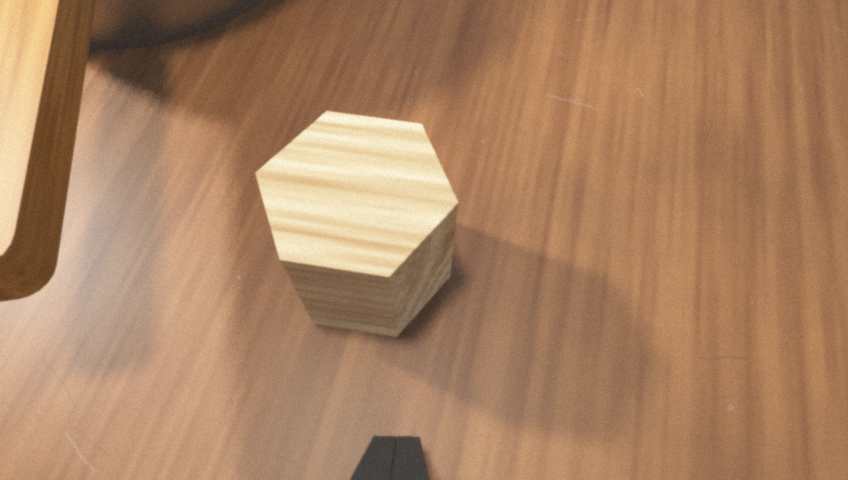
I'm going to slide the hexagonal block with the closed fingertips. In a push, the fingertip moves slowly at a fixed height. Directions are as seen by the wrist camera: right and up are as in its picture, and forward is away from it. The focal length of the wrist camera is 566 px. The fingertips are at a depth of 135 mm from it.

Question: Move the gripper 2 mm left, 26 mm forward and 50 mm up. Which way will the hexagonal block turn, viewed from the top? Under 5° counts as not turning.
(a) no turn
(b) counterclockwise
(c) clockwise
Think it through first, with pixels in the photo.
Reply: The push goes from (396, 470) to (394, 259).
In the photo, it goes mostly up.
The center of mass is at (363, 230). Projected to the push's height, it's at (367, 252).
The push's line passes right of the center of mass.
Pushing up, right of the center of mass, turns it counterclockwise.
Answer: b
